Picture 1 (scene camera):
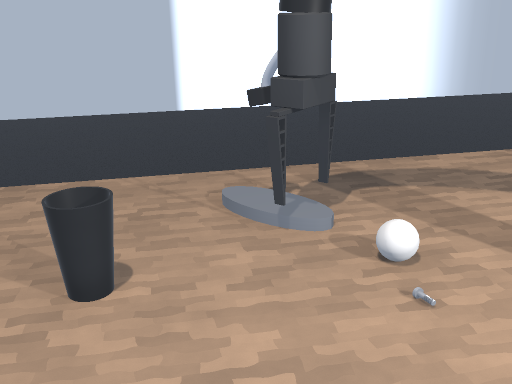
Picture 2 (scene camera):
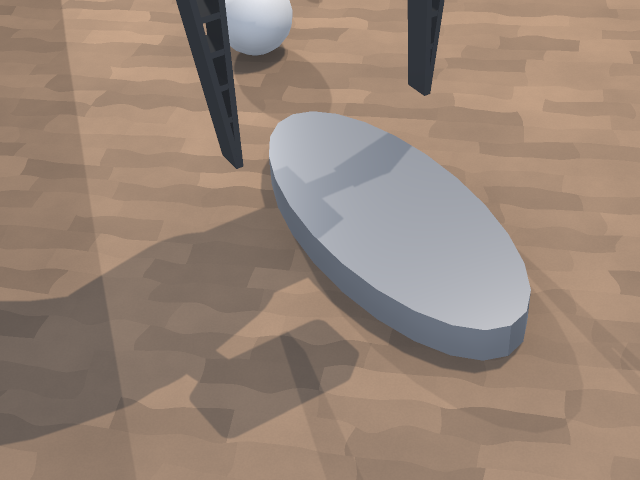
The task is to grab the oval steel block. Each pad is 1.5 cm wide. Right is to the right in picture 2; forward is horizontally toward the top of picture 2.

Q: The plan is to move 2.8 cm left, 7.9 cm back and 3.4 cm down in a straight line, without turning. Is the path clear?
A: No.
